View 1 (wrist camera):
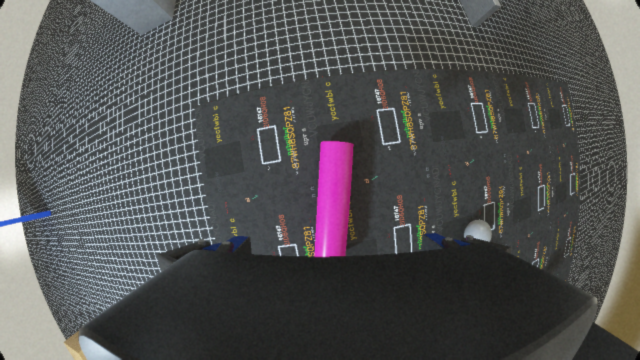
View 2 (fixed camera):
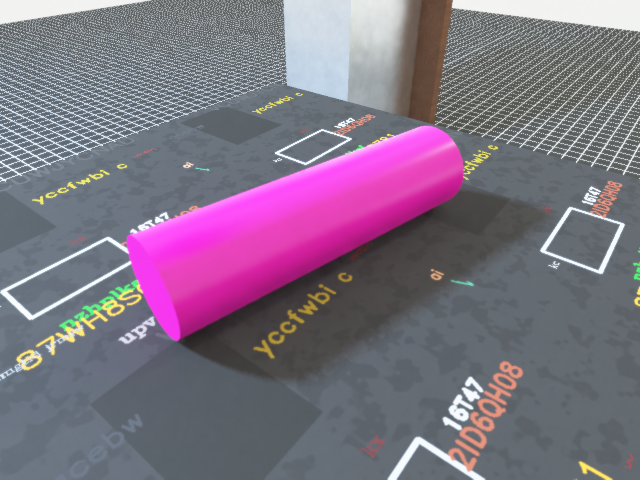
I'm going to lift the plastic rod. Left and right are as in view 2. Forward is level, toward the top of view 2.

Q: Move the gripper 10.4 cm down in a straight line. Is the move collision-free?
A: Yes.
